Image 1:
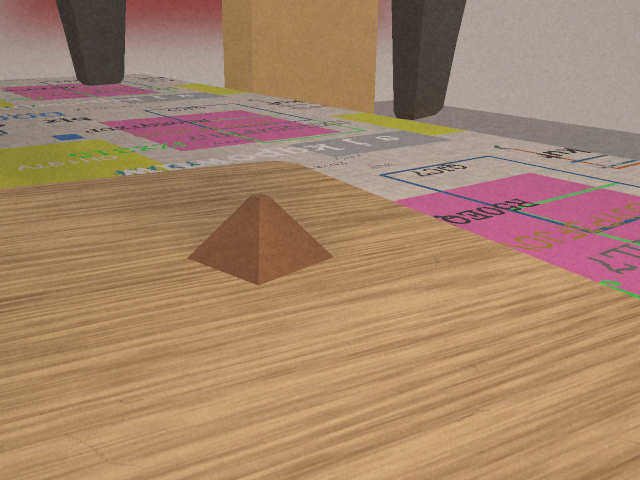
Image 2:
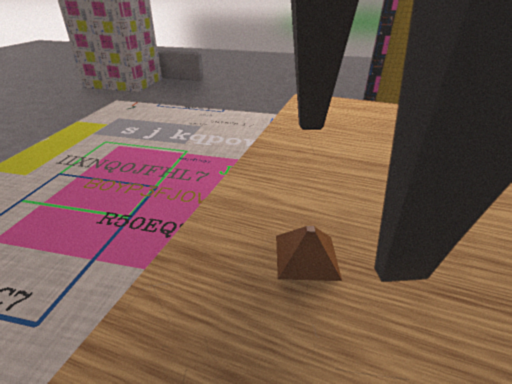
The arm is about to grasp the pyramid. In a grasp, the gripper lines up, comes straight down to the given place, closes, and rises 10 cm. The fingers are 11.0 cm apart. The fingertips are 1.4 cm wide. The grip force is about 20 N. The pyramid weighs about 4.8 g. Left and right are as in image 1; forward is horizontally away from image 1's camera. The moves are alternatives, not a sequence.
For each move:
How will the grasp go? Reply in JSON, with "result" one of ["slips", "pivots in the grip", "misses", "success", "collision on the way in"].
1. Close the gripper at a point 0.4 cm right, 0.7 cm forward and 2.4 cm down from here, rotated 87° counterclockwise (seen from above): {"result": "misses"}
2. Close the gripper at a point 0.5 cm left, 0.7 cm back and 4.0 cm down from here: {"result": "misses"}
